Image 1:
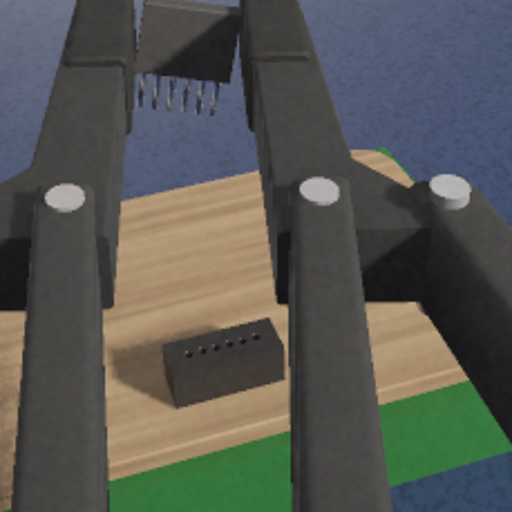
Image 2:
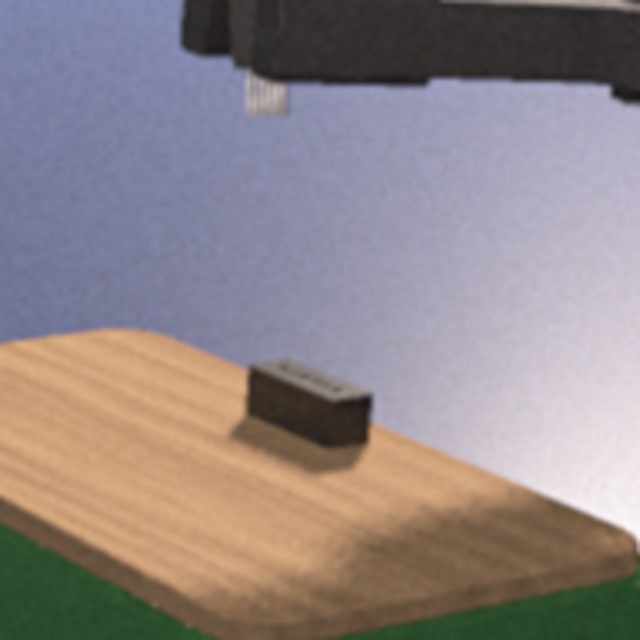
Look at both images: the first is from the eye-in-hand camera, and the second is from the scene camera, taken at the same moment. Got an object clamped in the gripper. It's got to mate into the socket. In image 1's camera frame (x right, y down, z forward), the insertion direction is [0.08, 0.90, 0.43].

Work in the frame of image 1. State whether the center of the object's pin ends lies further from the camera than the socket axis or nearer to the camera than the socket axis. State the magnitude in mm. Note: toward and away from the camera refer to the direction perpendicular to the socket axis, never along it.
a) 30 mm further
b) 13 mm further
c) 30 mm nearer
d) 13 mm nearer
b
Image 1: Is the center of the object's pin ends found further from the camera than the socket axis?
Yes
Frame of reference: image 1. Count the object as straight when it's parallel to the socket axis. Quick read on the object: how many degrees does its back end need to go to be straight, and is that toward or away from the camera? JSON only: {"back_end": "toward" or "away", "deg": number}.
{"back_end": "toward", "deg": 3}
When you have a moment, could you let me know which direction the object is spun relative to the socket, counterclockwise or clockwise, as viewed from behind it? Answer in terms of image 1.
Clockwise
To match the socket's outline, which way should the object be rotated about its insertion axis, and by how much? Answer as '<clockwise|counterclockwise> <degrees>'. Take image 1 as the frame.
counterclockwise 15
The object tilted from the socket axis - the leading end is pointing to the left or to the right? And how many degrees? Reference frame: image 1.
13 degrees left
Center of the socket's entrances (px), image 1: [222, 345]
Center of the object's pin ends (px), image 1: [176, 110]
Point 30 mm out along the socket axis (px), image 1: [212, 209]
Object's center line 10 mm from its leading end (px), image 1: [184, 58]
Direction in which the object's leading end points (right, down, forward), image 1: [-0.14, 0.91, 0.39]
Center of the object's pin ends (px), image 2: [268, 116]
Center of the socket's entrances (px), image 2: [310, 378]
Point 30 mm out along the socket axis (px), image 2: [326, 186]
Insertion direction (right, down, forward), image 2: [-0.03, 0.94, 0.35]
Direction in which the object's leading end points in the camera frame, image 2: [0.08, 0.98, 0.16]
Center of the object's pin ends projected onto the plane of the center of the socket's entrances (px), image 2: [246, 392]
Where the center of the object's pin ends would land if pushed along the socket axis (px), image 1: [192, 299]
